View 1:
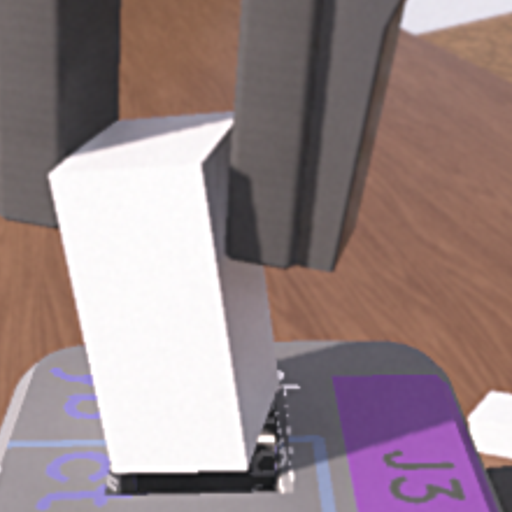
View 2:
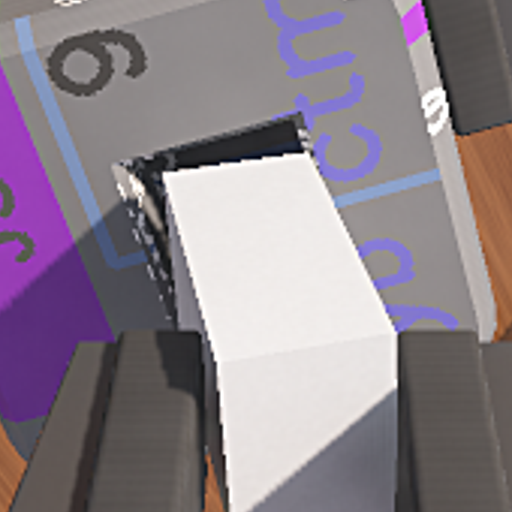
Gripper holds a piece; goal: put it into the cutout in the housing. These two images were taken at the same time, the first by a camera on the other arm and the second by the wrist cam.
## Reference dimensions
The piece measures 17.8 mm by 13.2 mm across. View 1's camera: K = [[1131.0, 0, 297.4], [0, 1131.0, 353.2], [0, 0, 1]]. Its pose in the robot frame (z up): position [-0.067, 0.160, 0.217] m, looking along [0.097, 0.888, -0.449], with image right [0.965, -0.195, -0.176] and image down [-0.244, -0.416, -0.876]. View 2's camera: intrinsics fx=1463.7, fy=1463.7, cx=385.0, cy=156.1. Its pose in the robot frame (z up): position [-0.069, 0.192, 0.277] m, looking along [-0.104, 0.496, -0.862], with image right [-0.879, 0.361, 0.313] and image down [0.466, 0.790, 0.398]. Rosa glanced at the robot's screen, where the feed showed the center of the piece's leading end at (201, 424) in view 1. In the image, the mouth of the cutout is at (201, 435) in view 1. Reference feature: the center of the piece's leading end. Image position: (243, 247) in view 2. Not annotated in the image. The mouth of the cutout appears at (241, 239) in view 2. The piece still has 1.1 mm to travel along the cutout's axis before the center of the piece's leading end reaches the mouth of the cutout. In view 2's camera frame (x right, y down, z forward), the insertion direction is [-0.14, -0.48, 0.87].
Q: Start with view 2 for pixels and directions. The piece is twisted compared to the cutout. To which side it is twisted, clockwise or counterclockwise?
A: Clockwise
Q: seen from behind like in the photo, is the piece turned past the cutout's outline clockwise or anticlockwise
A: clockwise
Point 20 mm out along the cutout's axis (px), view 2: (254, 369)
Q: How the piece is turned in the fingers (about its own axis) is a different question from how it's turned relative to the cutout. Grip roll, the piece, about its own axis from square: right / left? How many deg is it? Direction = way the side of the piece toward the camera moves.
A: Left, 3°
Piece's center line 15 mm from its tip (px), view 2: (274, 337)
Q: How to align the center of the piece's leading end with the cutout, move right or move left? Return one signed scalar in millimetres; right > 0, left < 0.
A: -0.1
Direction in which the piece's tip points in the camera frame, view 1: [0.11, 0.90, 0.42]
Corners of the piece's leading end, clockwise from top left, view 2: (162, 173), (308, 152), (317, 316), (180, 339)
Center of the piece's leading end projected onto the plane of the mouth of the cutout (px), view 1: (201, 434)
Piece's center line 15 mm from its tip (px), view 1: (177, 288)
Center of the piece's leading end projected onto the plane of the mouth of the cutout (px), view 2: (242, 241)
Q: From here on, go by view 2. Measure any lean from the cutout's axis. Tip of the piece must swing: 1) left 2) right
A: 2
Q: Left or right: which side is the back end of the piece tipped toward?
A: Right
